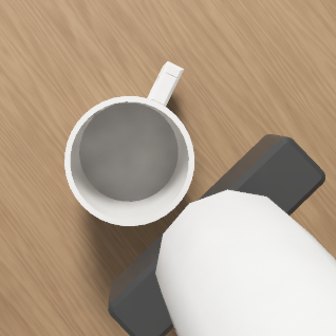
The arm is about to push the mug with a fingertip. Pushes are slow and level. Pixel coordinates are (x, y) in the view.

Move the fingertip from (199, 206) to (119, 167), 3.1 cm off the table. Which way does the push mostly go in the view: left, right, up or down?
left

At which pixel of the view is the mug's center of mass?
(132, 147)

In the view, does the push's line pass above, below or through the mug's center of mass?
Below it

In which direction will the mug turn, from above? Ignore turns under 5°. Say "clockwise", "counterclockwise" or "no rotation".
clockwise
